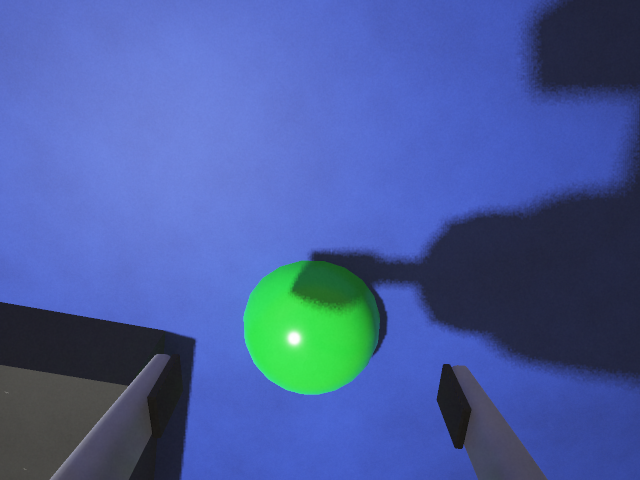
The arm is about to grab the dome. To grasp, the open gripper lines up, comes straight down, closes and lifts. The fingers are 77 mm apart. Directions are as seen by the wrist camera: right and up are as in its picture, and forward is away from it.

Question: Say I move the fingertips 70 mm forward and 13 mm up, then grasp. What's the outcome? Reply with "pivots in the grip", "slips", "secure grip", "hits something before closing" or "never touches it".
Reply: slips

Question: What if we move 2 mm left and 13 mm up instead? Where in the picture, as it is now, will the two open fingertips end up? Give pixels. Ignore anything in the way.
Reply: (174, 327) and (432, 337)

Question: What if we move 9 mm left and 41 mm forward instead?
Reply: (195, 337) and (385, 344)

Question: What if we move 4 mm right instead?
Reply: (195, 371) and (452, 381)

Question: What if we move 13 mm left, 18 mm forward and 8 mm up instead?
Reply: (162, 330) and (386, 339)

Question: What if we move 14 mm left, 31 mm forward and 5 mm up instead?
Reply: (175, 331) and (378, 338)

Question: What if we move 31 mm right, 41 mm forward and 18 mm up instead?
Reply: (296, 293) and (485, 300)
